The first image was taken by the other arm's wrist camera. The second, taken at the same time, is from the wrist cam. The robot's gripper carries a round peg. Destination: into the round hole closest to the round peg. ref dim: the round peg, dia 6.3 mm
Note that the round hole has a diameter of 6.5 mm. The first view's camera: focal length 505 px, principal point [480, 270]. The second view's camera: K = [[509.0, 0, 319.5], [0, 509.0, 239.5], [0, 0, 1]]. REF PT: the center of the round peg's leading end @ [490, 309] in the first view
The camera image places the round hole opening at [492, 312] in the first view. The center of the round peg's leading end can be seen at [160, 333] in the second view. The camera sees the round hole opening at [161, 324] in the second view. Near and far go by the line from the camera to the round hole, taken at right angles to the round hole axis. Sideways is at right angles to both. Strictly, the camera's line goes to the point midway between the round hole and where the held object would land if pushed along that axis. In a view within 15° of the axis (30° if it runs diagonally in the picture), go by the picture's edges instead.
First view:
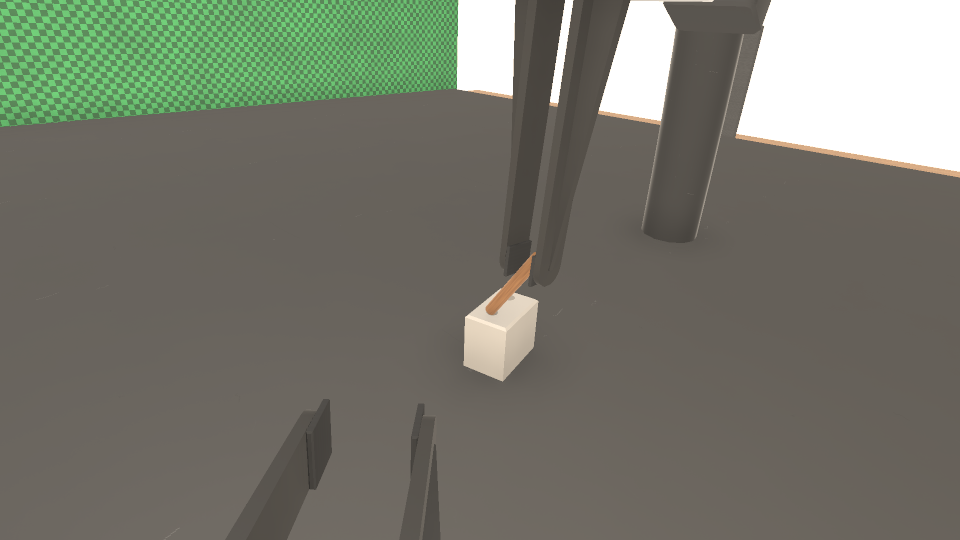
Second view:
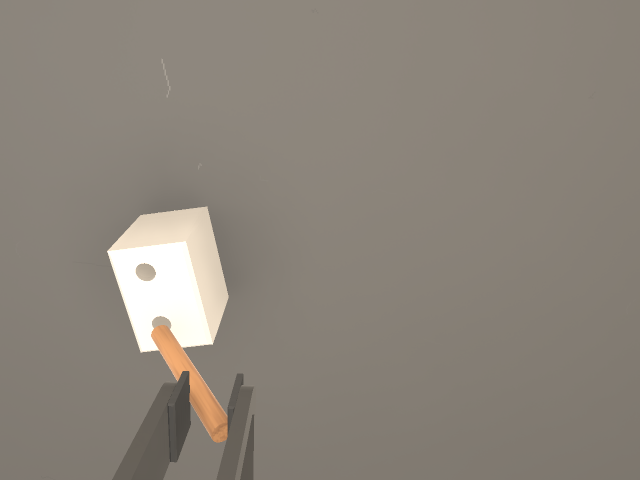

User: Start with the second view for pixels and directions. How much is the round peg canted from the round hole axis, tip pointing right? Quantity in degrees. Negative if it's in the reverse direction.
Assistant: -31
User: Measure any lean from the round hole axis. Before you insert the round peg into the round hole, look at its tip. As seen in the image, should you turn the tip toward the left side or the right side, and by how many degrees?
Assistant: The right side, 31 degrees
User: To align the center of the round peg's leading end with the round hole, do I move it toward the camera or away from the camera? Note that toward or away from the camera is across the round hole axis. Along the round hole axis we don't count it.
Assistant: Toward
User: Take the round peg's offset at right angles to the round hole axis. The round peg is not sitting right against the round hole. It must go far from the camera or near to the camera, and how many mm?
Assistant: Near to the camera, by 1.6 mm.
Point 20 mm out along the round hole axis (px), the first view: [494, 280]
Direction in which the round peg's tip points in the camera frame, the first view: [-0.43, 0.55, 0.71]
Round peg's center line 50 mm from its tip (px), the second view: [222, 431]
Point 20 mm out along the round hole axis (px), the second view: [142, 361]
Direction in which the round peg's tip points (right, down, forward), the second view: [-0.55, -0.37, 0.74]
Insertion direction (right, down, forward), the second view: [0.00, -0.40, 0.92]
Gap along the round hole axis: 2.4 mm
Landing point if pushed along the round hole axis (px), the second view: [162, 329]
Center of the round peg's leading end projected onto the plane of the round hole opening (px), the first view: [490, 313]
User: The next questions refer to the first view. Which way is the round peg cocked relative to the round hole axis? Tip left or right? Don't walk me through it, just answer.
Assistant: Left
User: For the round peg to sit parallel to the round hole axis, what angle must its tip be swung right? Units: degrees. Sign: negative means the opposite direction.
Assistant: 25
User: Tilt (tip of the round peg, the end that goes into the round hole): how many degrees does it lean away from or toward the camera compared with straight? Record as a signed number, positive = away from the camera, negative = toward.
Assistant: 24°
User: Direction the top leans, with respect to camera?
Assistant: Toward the camera.
